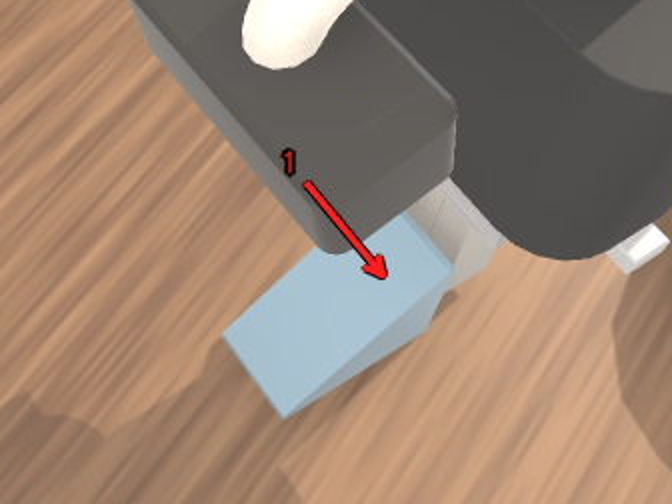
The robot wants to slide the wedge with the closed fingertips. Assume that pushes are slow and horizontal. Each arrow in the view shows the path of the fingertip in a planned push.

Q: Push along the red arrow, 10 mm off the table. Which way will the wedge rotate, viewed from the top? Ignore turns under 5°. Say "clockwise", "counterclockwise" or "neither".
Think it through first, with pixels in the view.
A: The push goes from (307, 184) to (382, 275).
In the view, it goes mostly down.
The center of mass is at (350, 301). Projected to the push's height, it's at (348, 307).
The push's line passes right of the center of mass.
Pushing down, right of the center of mass, turns it clockwise.
Answer: clockwise
